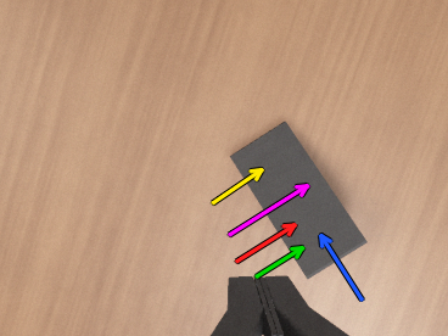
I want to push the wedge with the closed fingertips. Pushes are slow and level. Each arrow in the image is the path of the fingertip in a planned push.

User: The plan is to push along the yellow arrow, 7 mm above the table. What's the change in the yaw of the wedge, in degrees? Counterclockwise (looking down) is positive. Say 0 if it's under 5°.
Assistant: -24
